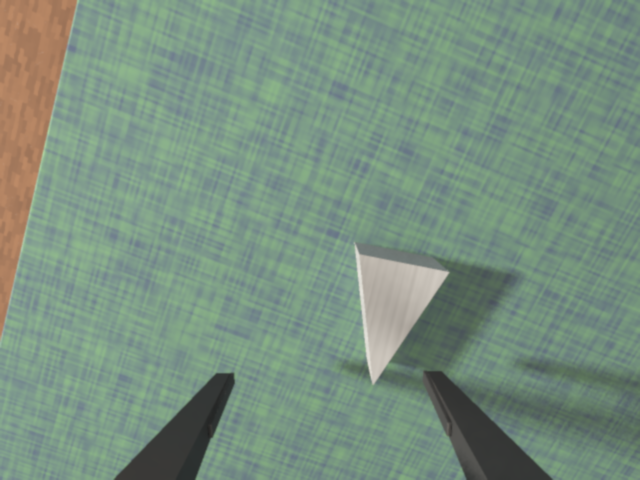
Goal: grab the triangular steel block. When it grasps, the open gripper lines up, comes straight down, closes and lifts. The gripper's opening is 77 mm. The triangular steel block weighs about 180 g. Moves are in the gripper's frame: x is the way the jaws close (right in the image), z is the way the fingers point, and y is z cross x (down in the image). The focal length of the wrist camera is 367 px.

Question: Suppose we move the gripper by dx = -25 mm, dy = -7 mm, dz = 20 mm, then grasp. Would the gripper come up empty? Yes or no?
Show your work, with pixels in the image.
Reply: Open fingertips: [191, 339] and [358, 338]
Their height above the table: 9 mm
Way in: a finger hits the triangular steel block at [368, 348].
Answer: Yes

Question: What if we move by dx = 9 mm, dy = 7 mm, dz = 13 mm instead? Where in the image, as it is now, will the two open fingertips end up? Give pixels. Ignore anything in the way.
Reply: [262, 374] and [433, 372]
